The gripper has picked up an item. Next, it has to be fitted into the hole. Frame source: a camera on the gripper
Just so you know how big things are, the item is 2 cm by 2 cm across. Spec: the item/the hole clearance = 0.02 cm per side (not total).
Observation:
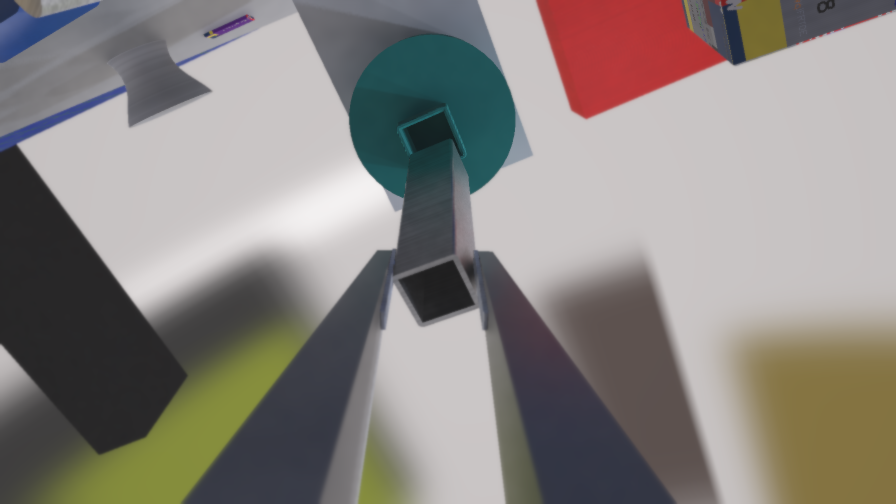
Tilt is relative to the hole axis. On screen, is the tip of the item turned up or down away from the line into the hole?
up
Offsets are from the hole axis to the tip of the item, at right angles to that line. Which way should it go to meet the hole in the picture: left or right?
Left
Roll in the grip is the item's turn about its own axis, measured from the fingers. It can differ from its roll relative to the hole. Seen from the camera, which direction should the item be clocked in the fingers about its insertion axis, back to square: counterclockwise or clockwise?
clockwise
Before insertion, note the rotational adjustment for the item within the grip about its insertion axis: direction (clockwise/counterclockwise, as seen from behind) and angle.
Clockwise, 24°
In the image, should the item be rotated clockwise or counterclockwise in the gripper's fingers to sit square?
clockwise
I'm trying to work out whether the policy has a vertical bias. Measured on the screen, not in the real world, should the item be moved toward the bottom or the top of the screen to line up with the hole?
Top
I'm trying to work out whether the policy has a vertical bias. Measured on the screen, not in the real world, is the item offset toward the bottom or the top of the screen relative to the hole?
Bottom
